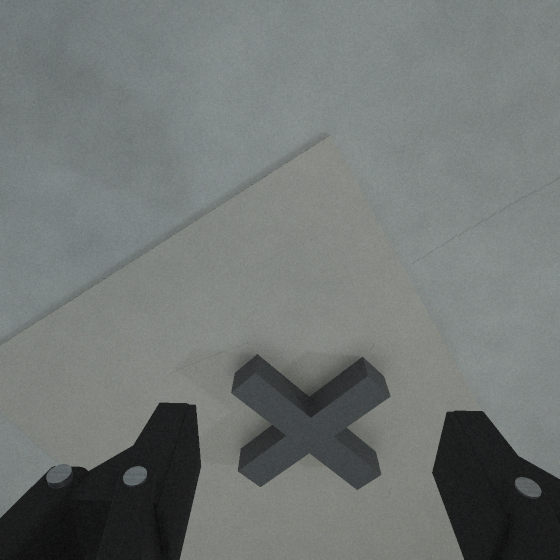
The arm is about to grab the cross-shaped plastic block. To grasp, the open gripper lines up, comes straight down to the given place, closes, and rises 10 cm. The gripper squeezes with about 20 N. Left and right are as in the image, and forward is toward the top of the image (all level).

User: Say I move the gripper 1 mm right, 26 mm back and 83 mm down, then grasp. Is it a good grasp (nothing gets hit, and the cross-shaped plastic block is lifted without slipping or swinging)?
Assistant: No.

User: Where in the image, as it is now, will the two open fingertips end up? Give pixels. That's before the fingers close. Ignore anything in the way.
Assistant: (240, 344) and (374, 347)

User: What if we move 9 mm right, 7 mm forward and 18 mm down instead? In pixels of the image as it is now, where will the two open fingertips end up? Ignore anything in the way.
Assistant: (239, 371) and (453, 377)

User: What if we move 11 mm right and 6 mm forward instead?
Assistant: (238, 419) and (484, 426)
